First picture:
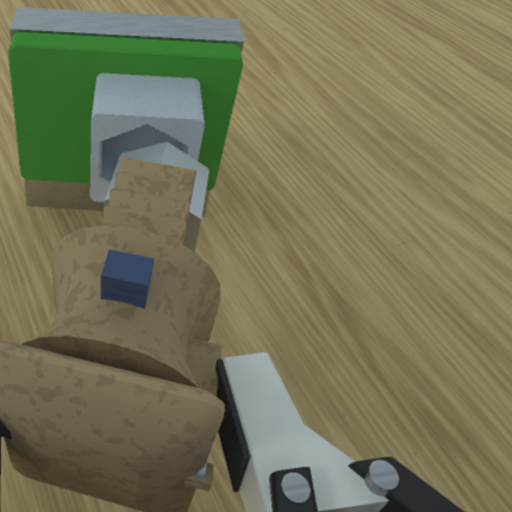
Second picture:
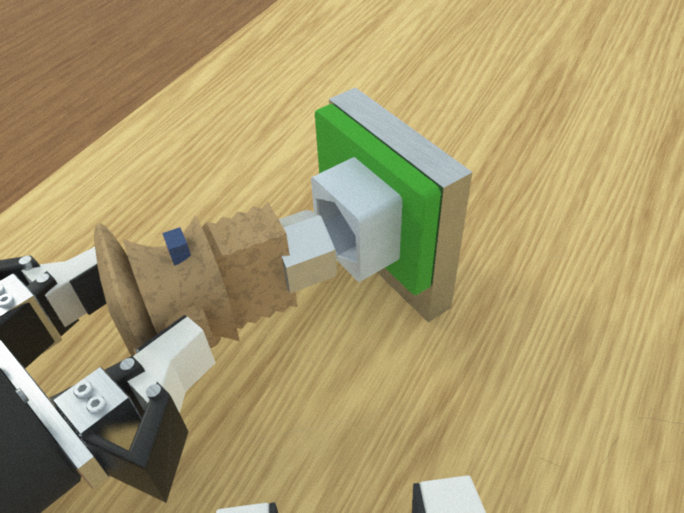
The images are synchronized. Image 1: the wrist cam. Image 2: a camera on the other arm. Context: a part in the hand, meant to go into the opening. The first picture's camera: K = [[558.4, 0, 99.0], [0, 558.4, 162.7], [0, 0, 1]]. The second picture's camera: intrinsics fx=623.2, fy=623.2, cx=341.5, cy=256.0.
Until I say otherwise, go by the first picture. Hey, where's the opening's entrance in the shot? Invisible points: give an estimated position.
(143, 163)
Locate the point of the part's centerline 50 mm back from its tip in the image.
(127, 321)
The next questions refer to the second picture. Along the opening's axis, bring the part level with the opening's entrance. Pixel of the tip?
(343, 231)
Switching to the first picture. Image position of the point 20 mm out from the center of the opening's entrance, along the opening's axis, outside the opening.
(142, 210)
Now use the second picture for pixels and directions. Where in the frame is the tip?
(323, 241)
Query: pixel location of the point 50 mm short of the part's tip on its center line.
(204, 284)
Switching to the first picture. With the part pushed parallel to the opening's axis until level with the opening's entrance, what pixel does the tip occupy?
(162, 155)
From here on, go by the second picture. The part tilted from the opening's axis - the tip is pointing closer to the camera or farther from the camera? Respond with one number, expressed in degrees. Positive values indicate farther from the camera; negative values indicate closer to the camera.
-7
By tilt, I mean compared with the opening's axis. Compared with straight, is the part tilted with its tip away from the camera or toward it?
It's tilted with its tip toward the camera.
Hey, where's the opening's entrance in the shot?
(336, 230)
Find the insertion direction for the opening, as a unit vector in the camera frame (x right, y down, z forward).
[0.81, -0.45, 0.38]
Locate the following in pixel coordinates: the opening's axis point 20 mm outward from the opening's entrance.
(295, 251)
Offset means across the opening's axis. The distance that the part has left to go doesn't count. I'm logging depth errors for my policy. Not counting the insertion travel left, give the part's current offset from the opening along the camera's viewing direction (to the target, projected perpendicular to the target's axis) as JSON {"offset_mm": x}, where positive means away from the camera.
{"offset_mm": -6.7}
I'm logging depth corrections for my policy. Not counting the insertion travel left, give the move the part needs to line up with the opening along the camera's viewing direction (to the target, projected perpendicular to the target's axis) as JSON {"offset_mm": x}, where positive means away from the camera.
{"offset_mm": 6.7}
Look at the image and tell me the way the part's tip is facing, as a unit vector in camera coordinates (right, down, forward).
[0.90, -0.34, 0.26]
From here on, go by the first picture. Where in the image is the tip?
(162, 177)
